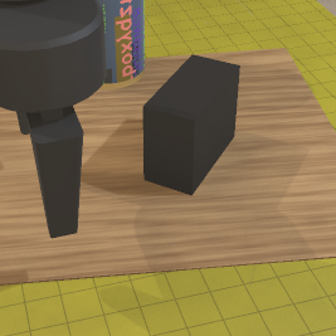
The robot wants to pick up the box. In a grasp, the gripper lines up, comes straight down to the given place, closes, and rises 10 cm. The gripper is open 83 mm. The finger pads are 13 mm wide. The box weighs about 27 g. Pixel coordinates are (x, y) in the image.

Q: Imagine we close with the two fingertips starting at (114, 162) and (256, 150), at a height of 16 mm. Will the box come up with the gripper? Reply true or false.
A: true
